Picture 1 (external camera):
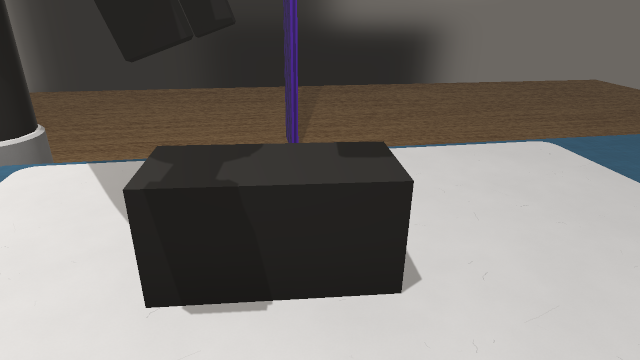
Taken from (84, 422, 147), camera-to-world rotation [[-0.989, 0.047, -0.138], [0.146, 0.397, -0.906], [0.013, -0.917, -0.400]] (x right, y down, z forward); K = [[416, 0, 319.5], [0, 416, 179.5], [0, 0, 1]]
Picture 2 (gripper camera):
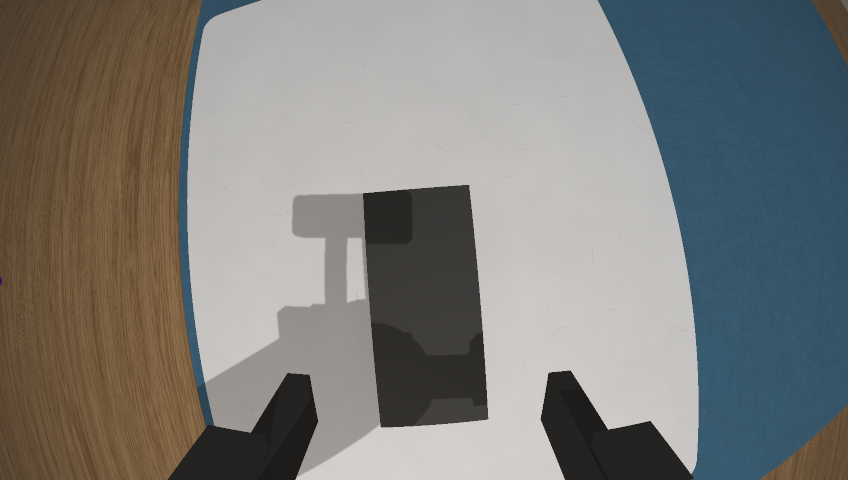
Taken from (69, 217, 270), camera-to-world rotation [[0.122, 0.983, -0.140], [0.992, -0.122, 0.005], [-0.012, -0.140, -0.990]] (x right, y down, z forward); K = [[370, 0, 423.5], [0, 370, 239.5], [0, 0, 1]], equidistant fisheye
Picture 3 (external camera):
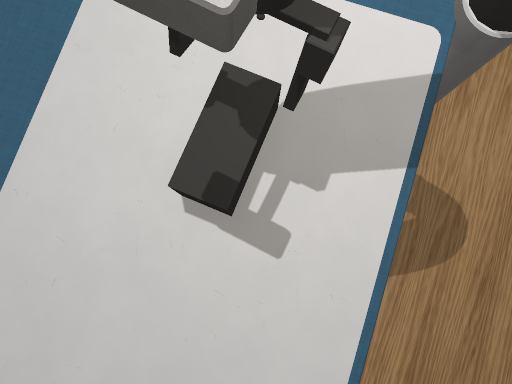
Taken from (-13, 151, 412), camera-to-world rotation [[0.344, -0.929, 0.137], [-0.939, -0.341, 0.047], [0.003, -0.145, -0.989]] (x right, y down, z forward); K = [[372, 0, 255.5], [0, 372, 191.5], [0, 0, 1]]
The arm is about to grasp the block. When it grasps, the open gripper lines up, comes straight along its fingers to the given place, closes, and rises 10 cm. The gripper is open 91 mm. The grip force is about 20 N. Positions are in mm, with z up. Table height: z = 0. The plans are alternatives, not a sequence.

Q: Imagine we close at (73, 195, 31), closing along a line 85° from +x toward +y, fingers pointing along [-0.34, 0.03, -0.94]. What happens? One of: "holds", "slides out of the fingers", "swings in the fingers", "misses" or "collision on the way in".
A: collision on the way in

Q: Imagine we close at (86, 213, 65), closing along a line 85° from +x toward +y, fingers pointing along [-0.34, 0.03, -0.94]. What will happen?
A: It's held firmly, and lifts cleanly.

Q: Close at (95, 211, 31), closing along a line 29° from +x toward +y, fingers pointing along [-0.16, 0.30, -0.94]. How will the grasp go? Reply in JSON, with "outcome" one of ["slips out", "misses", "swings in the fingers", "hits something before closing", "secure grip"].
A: {"outcome": "hits something before closing"}

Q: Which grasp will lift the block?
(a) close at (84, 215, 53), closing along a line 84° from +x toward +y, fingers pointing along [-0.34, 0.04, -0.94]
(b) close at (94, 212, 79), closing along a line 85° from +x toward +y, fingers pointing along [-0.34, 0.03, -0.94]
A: (a)

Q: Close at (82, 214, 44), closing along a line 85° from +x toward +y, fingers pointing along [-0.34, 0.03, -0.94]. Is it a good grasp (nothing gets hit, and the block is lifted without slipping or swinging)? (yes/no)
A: yes

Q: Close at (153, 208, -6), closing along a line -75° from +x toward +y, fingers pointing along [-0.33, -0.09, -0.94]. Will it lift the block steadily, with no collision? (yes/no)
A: no
